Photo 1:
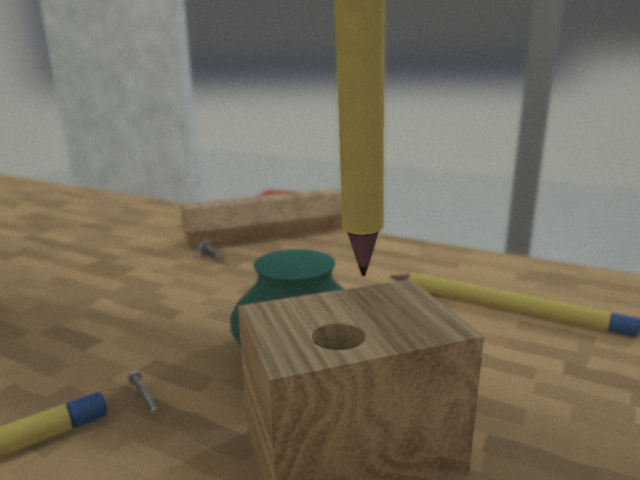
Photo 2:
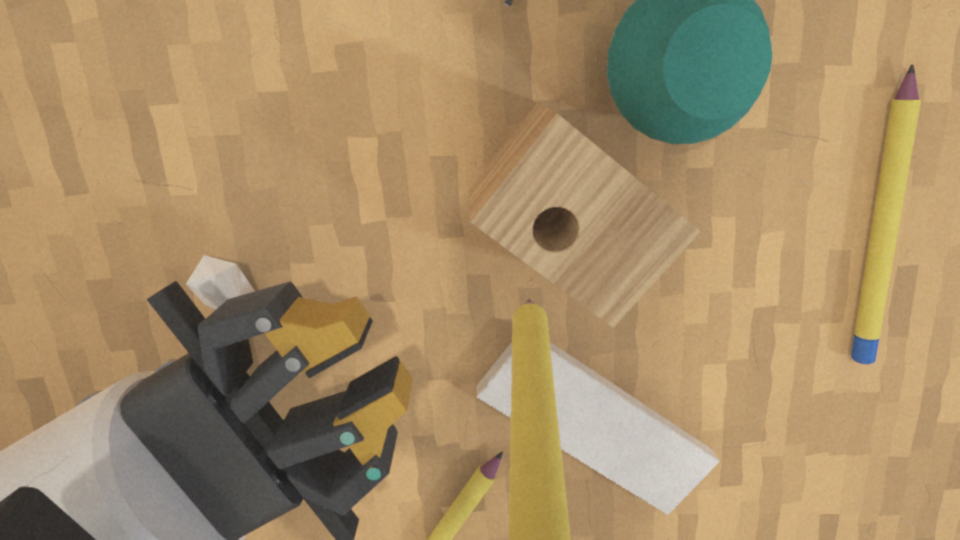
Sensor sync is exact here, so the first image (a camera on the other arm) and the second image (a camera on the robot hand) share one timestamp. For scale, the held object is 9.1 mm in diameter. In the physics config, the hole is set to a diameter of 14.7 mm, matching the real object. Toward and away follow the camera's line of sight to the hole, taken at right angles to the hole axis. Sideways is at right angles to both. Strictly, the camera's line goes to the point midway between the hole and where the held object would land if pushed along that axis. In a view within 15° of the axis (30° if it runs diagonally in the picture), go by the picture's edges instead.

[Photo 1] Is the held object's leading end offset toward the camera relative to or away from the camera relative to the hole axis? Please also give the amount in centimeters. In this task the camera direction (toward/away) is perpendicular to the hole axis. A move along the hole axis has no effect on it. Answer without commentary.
toward, 1.62 cm

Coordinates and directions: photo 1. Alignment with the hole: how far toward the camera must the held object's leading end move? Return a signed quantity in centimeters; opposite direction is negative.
-1.62

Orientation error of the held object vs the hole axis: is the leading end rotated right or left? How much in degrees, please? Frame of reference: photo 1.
right, 2°

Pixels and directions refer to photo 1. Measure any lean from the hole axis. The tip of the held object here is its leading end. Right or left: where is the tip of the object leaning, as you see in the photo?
right

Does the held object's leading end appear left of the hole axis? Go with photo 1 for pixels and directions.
no

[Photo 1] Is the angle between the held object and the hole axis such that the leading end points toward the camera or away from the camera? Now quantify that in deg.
away, 5°

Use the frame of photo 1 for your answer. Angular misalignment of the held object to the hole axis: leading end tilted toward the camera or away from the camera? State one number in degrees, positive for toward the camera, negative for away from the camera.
-5
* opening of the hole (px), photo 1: (338, 335)
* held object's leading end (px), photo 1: (363, 275)
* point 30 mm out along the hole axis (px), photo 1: (337, 231)
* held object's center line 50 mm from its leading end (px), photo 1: (360, 41)
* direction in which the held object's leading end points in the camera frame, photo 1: [0.05, 0.91, 0.42]
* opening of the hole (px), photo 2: (555, 229)
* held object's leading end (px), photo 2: (529, 300)
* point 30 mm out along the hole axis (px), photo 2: (572, 260)
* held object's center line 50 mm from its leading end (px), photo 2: (533, 398)
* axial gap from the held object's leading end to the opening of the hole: 2.48 cm
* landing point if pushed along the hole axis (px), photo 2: (520, 271)
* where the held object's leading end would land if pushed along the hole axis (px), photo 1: (361, 368)
